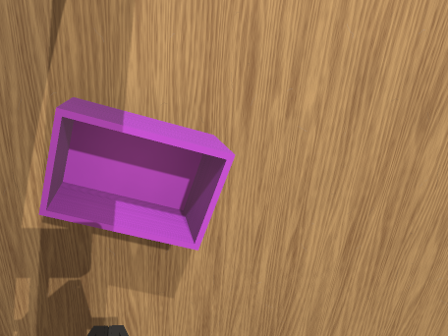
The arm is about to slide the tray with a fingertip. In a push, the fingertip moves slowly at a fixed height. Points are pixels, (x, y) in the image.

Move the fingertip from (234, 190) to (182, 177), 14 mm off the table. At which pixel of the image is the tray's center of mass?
(133, 169)

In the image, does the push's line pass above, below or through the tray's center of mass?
Through it

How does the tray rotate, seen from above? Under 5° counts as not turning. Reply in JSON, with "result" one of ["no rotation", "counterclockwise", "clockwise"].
{"result": "no rotation"}
